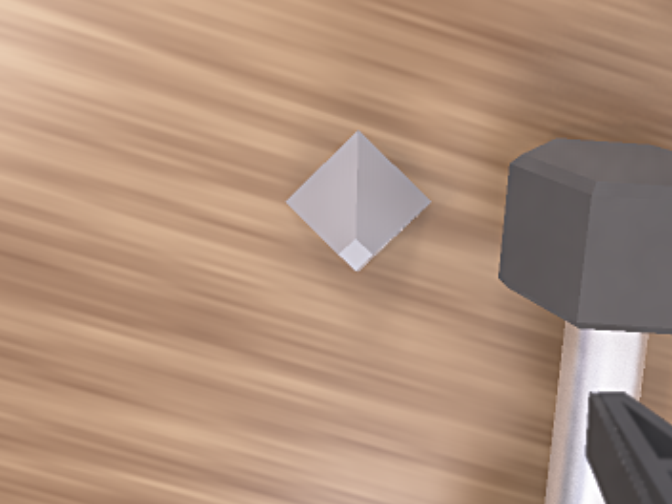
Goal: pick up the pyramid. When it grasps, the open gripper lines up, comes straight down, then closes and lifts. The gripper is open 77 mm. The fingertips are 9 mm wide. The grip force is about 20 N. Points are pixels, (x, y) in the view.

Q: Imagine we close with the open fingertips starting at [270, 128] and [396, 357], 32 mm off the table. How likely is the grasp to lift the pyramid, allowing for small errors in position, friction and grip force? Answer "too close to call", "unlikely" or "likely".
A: too close to call
